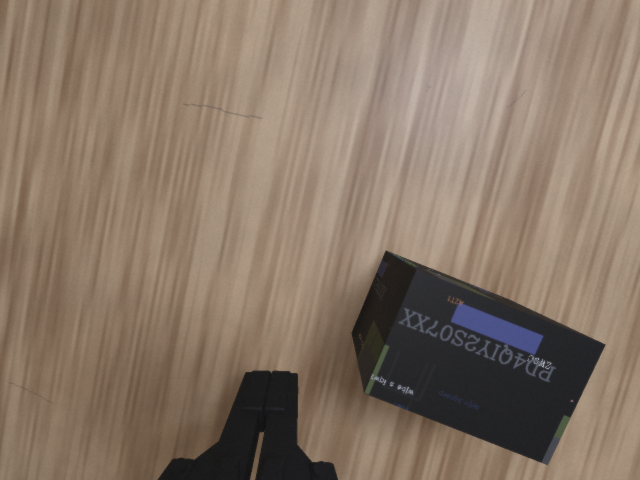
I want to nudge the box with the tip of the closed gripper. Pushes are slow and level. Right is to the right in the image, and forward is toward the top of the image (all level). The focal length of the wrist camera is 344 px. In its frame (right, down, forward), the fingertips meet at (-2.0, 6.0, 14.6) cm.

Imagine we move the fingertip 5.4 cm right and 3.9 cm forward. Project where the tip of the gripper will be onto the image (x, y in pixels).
(400, 292)

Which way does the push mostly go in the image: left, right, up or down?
right

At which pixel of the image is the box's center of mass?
(451, 337)

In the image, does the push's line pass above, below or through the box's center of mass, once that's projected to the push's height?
Above it

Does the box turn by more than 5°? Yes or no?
Yes
